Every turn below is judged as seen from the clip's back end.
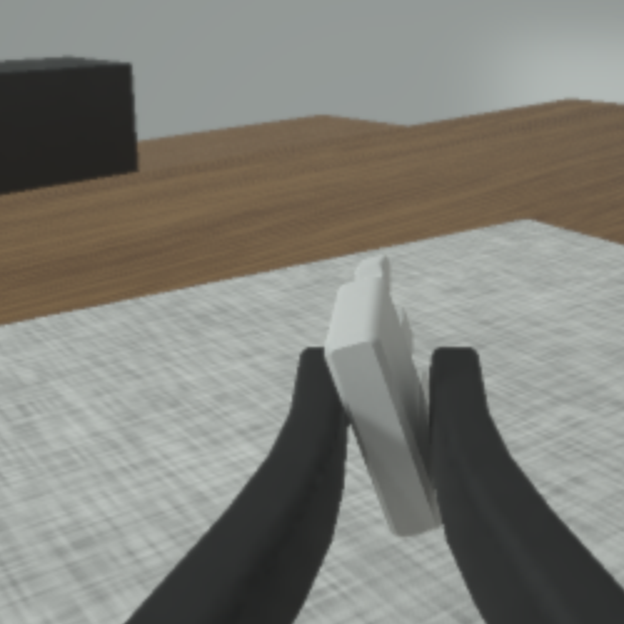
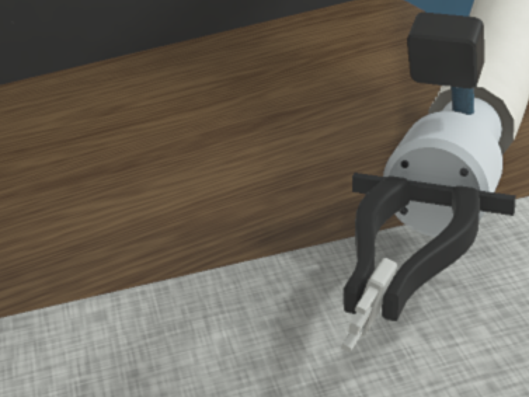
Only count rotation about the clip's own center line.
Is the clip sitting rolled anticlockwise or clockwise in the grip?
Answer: anticlockwise
